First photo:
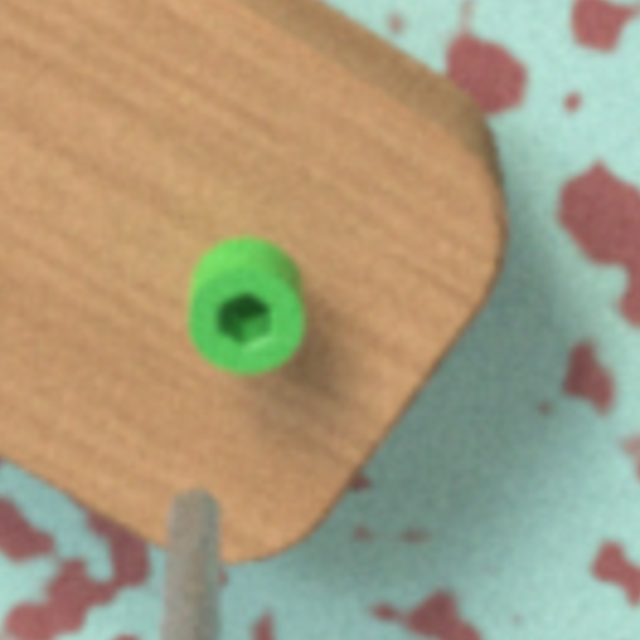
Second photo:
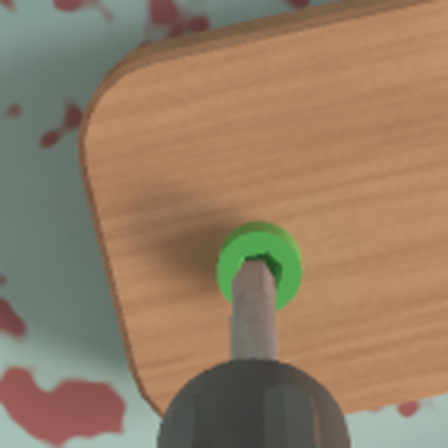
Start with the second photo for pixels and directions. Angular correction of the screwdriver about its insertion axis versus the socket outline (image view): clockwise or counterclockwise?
counterclockwise

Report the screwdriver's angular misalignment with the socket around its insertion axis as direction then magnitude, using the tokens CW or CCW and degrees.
CW 13

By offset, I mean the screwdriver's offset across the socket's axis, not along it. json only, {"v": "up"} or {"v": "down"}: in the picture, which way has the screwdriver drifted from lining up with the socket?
{"v": "up"}

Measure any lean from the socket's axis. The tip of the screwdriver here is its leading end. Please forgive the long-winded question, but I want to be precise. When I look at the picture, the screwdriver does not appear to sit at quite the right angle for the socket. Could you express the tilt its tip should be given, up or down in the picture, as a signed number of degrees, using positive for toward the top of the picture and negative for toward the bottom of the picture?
-2°
